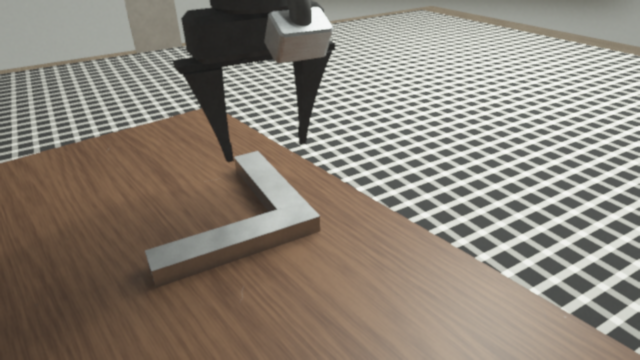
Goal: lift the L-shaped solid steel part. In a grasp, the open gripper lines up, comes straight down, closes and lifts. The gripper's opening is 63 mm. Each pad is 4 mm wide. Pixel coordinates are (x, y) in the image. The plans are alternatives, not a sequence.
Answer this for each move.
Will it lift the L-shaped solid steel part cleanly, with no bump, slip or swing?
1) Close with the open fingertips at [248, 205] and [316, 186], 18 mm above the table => No.
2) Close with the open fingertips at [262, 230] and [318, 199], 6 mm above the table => No.
